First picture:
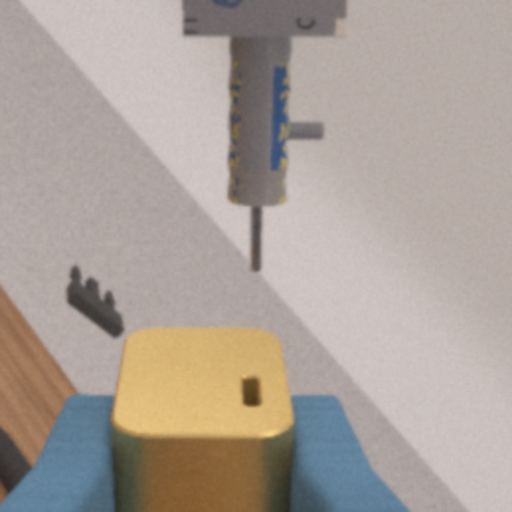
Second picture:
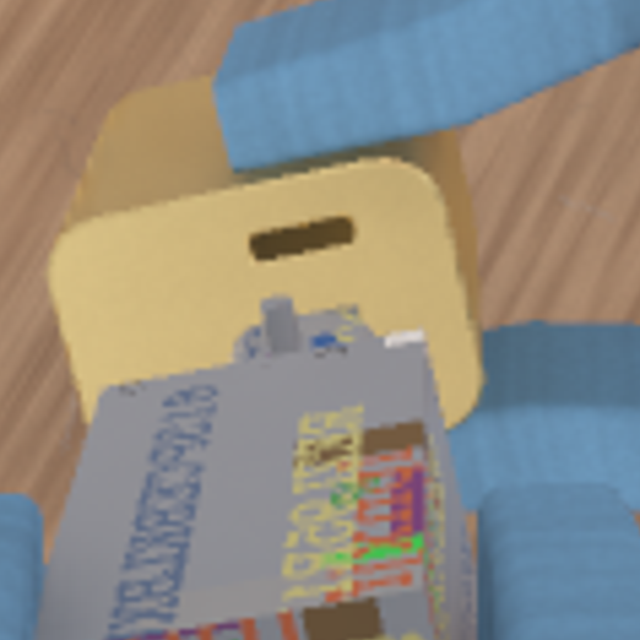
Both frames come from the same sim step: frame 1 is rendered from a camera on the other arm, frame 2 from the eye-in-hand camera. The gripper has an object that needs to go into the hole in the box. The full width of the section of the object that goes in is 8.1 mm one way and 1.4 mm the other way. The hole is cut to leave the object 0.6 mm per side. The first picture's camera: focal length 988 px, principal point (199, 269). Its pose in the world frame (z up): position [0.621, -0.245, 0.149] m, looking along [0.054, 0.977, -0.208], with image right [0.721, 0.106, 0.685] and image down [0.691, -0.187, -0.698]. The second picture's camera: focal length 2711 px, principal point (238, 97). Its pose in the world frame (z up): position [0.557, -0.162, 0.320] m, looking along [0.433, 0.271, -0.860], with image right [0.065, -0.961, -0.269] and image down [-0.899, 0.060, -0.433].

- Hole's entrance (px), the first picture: (251, 390)
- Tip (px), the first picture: (255, 261)
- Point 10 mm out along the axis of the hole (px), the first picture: (252, 328)
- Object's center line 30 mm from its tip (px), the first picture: (260, 42)
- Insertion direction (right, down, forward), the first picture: [0.00, 0.93, 0.36]
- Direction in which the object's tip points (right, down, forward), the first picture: [0.00, 0.93, 0.36]
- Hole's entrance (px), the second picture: (302, 240)
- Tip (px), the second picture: (311, 320)
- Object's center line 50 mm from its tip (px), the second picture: (278, 607)
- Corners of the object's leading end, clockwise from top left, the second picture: (261, 321), (357, 303), (361, 319), (265, 337)
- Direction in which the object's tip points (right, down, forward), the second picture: [0.07, -0.27, 0.96]
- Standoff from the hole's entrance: 21 mm
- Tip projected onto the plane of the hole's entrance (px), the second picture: (321, 235)
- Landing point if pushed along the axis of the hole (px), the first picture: (252, 395)
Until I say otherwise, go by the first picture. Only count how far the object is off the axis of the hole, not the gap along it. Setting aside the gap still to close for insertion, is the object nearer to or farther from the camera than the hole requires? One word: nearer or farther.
nearer
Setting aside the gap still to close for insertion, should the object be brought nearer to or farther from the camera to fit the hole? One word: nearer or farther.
farther
